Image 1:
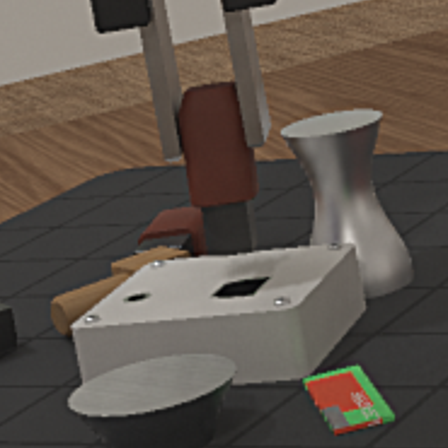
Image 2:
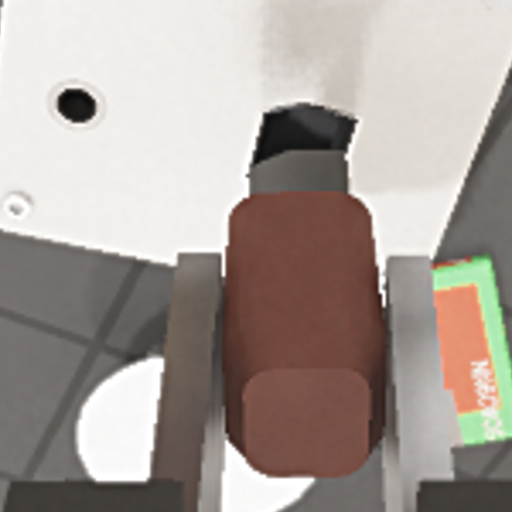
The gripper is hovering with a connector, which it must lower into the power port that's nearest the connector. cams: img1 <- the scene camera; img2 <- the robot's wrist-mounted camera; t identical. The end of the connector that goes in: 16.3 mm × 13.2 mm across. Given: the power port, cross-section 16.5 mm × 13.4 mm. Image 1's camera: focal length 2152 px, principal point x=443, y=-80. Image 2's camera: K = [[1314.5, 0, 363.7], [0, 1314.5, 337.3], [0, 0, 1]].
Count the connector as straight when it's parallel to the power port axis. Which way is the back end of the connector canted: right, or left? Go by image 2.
It's canted right.
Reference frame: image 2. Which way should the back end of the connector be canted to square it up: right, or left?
It should be canted left.
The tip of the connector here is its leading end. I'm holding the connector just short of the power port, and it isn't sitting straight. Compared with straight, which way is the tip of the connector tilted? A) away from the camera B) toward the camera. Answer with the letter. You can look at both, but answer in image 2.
A
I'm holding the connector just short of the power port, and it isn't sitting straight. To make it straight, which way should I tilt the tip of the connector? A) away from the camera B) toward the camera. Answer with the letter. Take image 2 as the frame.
B
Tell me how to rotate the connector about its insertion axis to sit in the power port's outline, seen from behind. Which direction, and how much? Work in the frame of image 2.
Clockwise, 15 degrees
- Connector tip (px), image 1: x=233, y=250
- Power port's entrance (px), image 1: x=240, y=288
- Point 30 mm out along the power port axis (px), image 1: x=221, y=188
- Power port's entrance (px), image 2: x=299, y=155
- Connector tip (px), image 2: x=298, y=201
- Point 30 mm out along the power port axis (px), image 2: x=296, y=284
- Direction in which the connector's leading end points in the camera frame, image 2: [-0.06, -0.60, 0.80]
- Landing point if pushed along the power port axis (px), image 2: x=298, y=156
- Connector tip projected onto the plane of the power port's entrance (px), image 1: x=240, y=288
